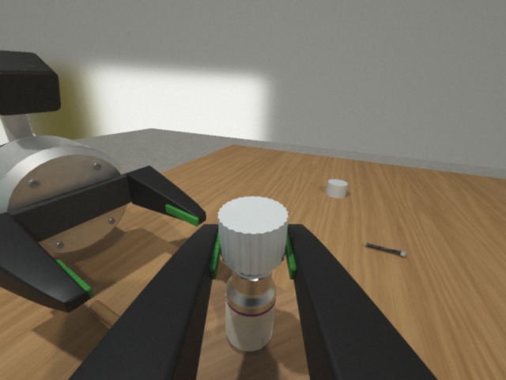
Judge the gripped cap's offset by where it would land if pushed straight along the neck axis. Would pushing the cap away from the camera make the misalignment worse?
No

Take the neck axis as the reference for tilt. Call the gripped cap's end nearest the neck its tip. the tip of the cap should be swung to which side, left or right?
left

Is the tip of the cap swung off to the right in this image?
Yes.

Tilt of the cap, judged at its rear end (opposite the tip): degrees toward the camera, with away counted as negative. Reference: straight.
4°

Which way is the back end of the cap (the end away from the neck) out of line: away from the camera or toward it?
Toward it
